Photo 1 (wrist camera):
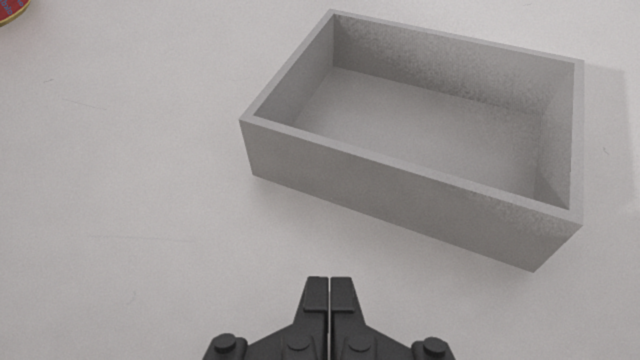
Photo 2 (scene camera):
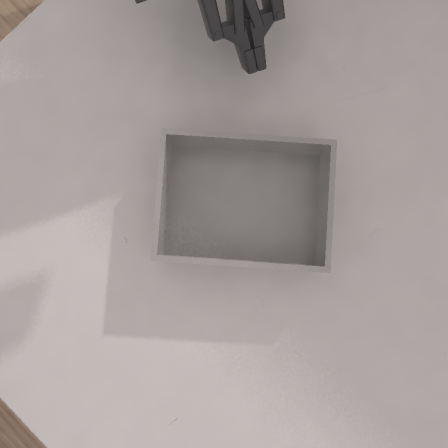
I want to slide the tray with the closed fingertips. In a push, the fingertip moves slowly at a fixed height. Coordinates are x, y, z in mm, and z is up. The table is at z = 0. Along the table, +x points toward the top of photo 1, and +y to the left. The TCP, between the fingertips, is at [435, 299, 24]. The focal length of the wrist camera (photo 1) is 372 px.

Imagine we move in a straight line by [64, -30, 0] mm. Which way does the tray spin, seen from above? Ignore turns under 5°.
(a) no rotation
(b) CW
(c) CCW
a
